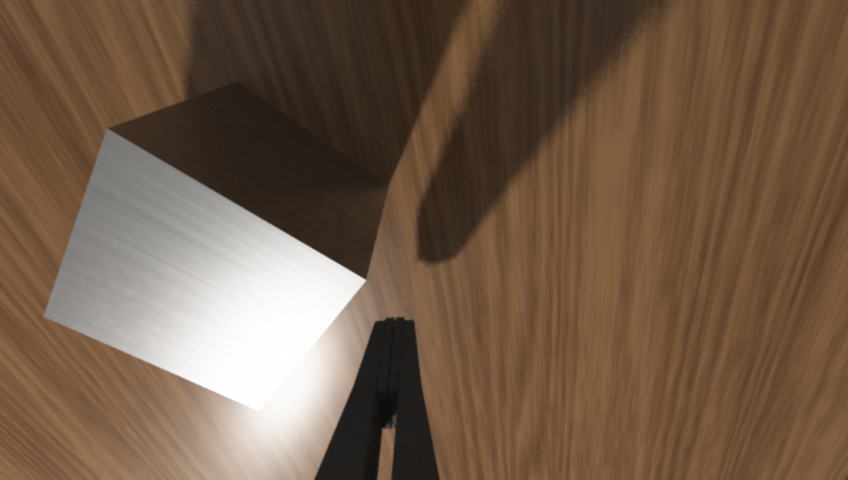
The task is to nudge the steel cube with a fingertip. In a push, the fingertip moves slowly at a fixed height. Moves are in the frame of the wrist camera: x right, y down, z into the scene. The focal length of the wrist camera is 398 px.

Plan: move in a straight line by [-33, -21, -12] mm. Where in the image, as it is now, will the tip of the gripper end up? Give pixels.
[232, 246]

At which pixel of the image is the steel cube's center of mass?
[247, 239]

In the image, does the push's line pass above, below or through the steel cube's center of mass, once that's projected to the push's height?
Below it

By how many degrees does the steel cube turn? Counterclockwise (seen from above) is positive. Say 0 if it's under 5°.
-37
